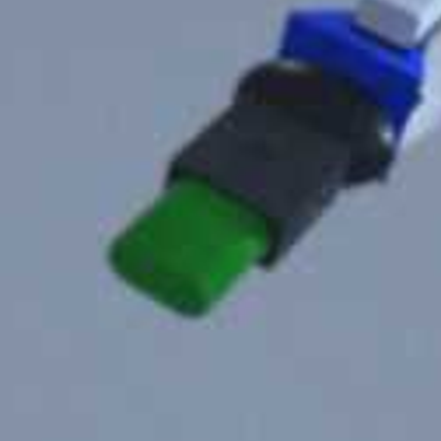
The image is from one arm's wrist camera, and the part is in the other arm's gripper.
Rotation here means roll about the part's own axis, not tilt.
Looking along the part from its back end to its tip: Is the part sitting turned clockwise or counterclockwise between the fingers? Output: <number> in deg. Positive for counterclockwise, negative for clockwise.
0
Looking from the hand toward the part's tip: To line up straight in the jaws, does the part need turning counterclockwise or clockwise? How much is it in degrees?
0 deg
